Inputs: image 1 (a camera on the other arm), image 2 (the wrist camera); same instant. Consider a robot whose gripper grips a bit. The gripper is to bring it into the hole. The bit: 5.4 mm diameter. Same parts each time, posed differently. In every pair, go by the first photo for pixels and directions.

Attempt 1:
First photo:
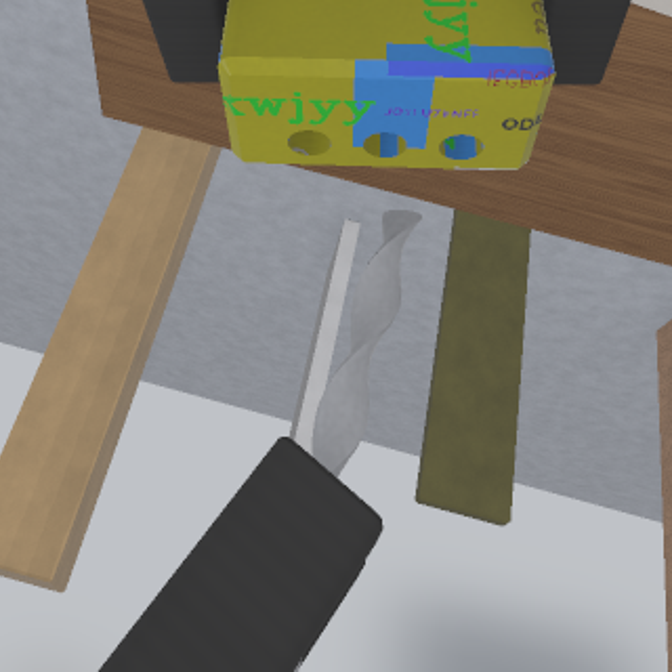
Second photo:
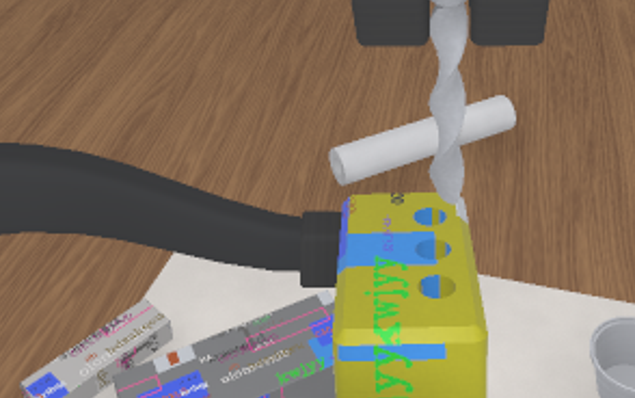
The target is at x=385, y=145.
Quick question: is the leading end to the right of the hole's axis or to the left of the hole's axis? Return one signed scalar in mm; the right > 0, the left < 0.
+2
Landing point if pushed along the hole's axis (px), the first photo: x=401, y=155
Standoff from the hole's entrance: 9 mm

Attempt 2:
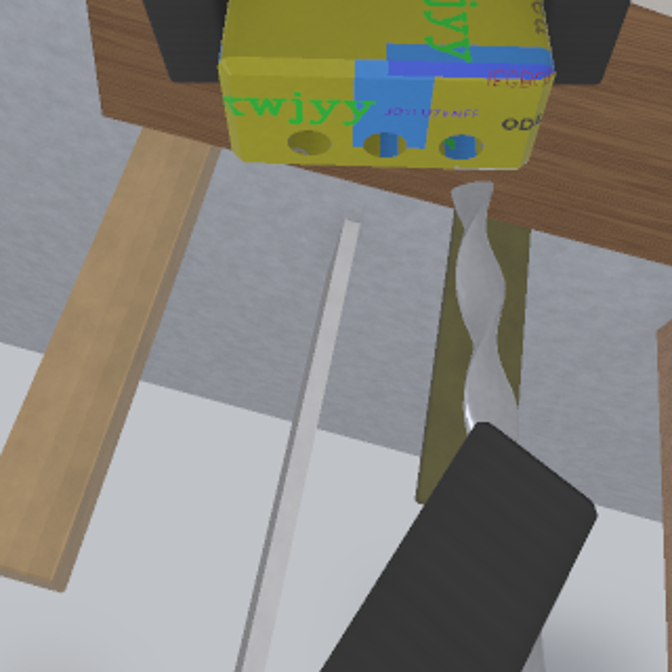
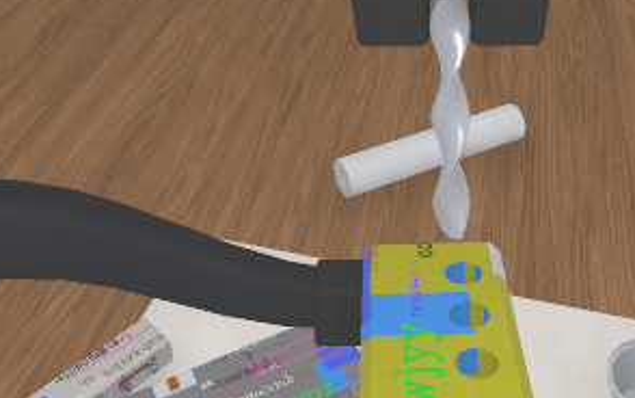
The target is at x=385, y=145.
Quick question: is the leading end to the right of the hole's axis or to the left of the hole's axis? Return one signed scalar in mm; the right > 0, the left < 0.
+10
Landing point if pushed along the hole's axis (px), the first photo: x=468, y=140
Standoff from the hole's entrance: 7 mm

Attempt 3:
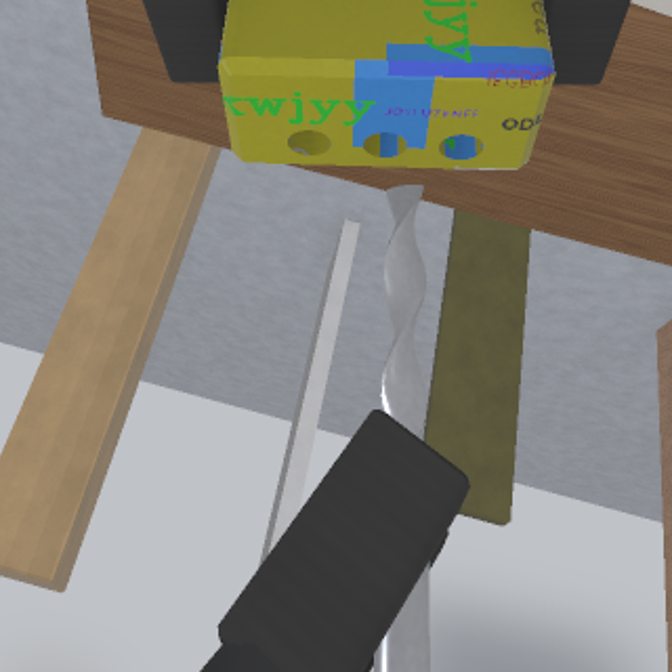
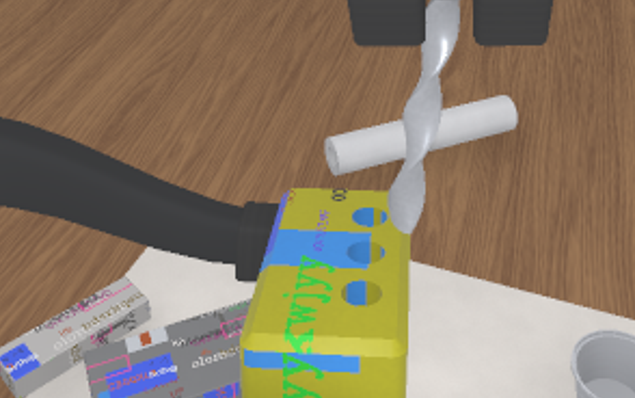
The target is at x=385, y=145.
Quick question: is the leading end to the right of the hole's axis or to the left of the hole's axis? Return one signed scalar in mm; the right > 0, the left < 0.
+2
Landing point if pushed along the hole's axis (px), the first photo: x=404, y=167
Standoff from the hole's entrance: 3 mm

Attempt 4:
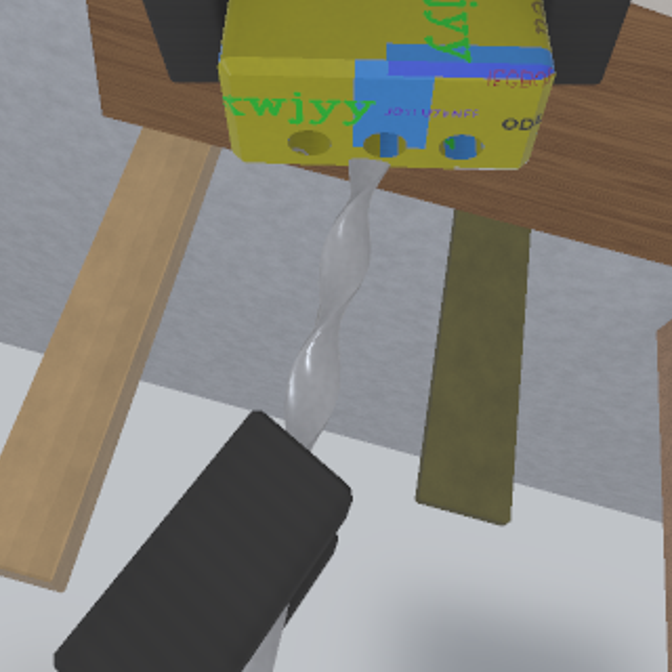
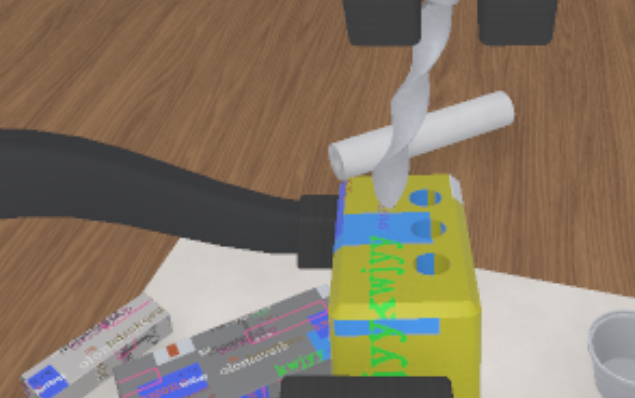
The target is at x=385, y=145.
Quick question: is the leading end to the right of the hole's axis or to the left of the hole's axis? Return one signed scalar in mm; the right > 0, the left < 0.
-2
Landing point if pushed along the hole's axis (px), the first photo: x=369, y=113
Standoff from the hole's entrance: 7 mm

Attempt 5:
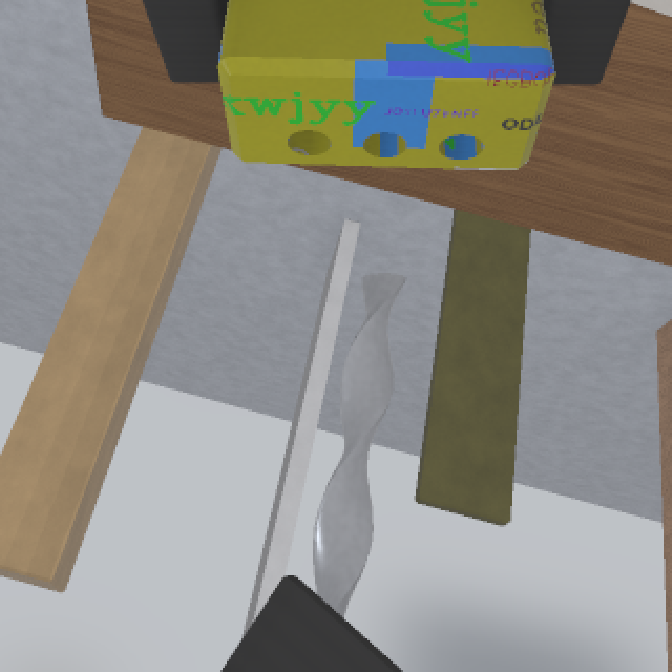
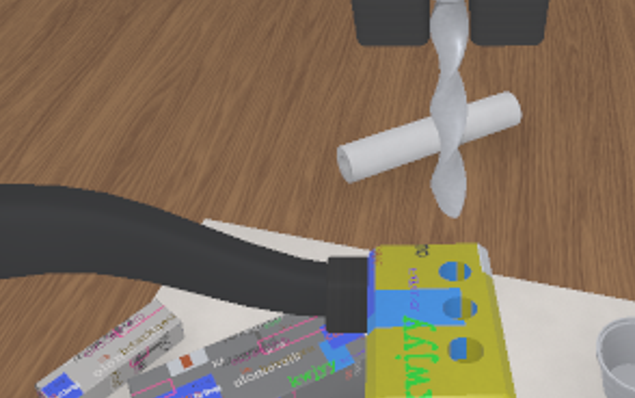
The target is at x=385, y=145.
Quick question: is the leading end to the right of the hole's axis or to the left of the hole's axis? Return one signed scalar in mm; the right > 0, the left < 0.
0
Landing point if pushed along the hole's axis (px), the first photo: x=383, y=137
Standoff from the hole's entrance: 19 mm
